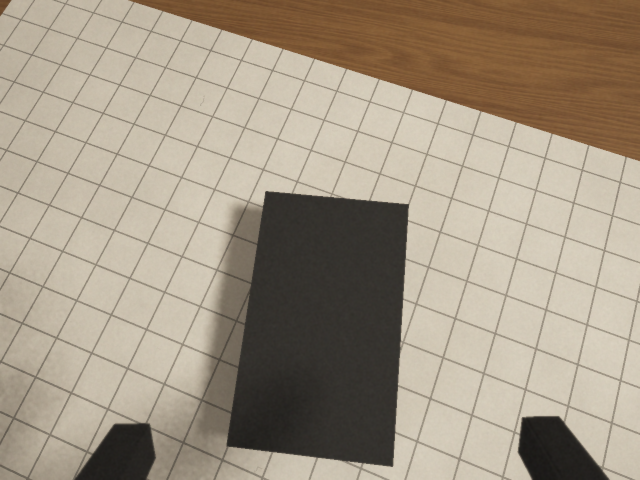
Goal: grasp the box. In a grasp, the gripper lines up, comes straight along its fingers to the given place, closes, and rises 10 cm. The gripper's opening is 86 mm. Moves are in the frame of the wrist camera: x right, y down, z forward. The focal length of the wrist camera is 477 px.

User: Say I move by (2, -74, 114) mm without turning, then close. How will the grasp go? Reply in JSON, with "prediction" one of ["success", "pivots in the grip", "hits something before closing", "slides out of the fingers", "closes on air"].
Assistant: {"prediction": "slides out of the fingers"}

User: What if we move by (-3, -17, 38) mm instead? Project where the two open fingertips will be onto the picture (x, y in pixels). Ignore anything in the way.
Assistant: (185, 335) and (459, 329)
